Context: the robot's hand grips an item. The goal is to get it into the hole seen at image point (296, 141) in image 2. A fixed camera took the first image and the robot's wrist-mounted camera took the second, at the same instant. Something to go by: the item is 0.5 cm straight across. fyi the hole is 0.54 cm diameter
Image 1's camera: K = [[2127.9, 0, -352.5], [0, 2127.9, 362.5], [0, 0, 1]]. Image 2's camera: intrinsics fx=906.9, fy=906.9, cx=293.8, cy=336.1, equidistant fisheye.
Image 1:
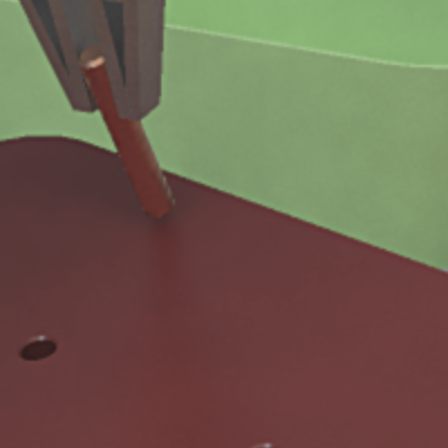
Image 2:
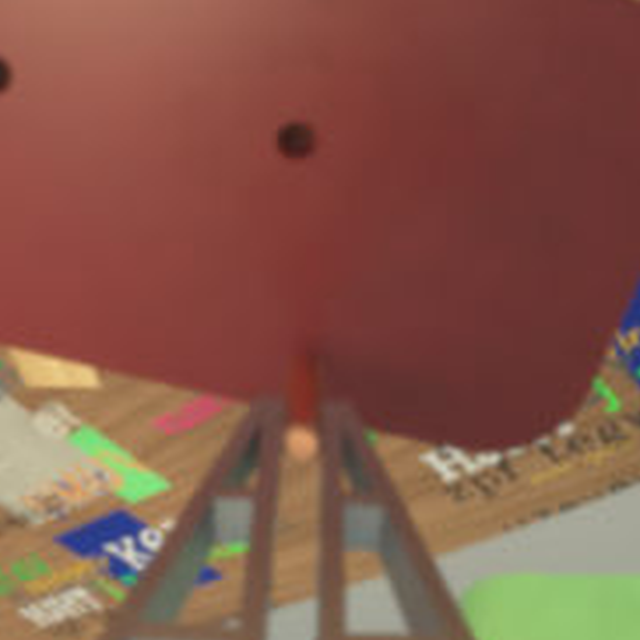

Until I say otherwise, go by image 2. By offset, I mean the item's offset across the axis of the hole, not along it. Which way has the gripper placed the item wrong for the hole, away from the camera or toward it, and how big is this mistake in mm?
Away from the camera, 36 mm.

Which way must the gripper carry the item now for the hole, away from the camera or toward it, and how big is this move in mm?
Toward the camera, 36 mm.

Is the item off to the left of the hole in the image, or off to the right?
It's off to the right.

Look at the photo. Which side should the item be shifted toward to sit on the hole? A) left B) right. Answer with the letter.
A

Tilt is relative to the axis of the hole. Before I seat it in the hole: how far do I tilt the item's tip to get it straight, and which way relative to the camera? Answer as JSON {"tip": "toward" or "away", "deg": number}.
{"tip": "toward", "deg": 12.4}
